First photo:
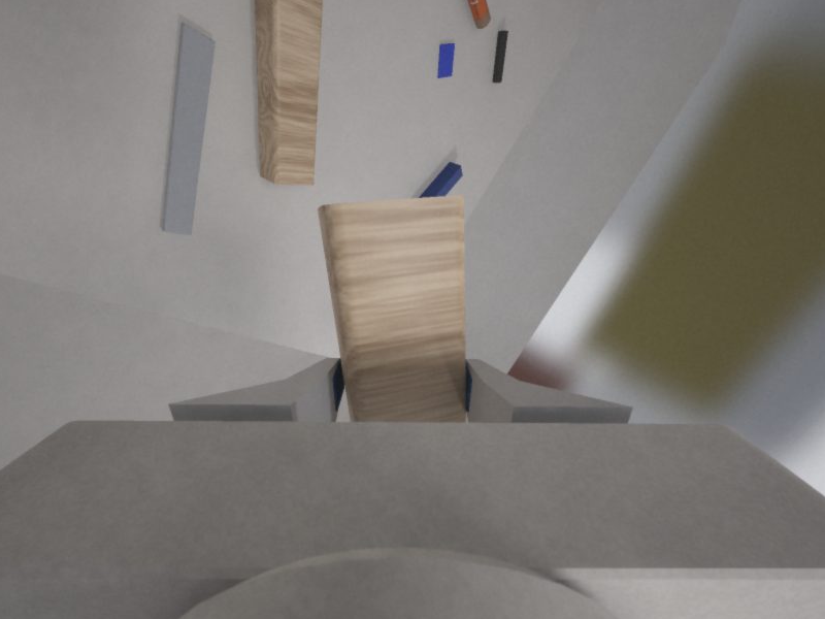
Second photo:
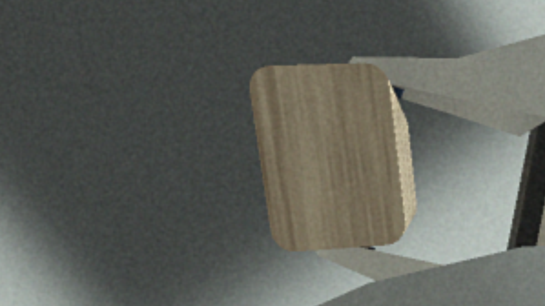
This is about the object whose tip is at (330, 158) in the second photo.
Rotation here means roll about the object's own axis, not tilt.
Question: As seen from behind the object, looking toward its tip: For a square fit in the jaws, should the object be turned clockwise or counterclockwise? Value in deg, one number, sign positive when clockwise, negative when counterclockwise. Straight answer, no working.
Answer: -17

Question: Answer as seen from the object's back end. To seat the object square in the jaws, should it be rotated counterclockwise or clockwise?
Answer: Counterclockwise

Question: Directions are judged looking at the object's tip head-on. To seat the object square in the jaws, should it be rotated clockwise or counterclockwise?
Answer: Clockwise
